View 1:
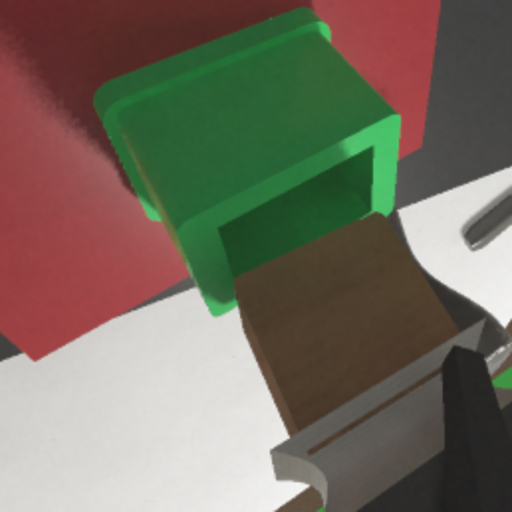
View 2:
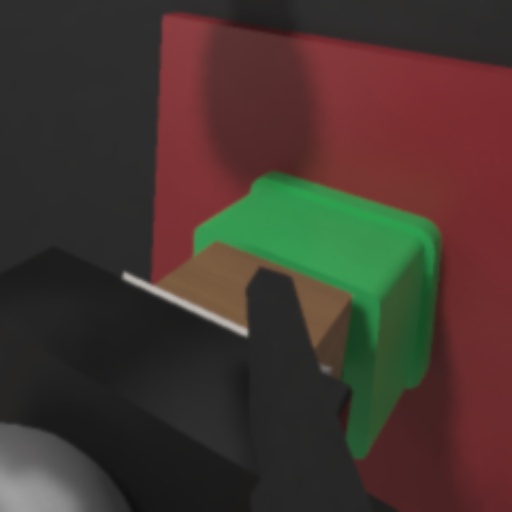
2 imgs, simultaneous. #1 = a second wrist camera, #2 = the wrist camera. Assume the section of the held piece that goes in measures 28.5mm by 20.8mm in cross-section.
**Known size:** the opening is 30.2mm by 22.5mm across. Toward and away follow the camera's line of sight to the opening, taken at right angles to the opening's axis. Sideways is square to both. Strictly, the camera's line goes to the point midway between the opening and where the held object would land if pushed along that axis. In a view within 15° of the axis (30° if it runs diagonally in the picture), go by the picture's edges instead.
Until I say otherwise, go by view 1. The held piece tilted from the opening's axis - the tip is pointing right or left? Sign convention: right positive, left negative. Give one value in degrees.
5
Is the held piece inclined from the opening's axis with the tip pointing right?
yes
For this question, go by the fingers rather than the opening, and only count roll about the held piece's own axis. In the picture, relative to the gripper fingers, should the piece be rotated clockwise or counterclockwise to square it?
It should be rotated clockwise.
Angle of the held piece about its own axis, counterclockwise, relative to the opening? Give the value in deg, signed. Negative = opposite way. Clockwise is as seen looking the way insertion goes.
-2
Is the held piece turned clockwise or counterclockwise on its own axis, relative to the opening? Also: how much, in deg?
2 deg clockwise
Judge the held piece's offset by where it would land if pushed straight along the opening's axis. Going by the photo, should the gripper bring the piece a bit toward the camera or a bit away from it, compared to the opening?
A bit toward the camera, 7.3 mm.
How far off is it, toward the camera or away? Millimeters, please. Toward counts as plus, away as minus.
-7.3 mm
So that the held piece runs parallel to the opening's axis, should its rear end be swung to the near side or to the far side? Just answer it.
near side
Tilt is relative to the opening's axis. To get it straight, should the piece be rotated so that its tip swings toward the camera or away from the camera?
Away from the camera
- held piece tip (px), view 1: (309, 267)
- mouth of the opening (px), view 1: (304, 218)
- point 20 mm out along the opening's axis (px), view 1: (366, 305)
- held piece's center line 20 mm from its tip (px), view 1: (361, 365)
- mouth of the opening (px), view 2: (274, 334)
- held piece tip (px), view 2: (276, 314)
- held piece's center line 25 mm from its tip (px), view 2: (212, 384)
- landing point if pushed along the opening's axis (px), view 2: (288, 302)
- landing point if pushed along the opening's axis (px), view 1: (295, 247)
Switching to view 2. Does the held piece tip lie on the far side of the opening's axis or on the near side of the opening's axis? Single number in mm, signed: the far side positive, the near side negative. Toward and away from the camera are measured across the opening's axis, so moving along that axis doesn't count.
-8.2
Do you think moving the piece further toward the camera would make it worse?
Yes
